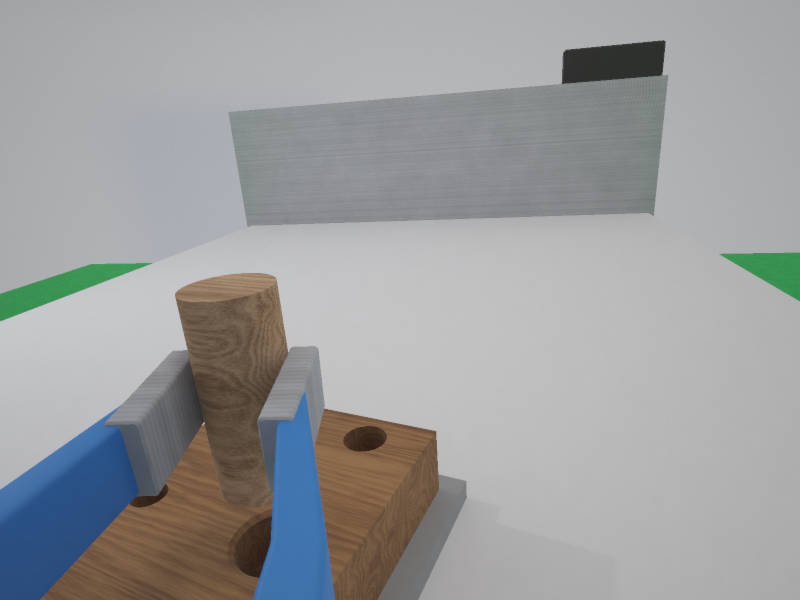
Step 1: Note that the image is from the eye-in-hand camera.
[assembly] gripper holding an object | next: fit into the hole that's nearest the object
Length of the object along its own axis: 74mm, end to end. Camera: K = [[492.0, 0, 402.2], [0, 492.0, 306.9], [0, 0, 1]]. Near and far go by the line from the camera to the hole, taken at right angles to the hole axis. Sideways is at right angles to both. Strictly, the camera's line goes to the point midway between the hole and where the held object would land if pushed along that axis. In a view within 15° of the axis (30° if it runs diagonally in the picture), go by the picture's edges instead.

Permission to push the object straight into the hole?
Yes. It's lined up and straight, so slide it straight in.
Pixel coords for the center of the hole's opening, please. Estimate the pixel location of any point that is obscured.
[276, 539]
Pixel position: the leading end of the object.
[264, 477]
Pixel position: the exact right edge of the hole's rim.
[316, 526]
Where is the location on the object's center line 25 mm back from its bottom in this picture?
[252, 418]
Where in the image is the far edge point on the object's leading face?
[259, 454]
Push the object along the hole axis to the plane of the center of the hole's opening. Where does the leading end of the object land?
[275, 540]
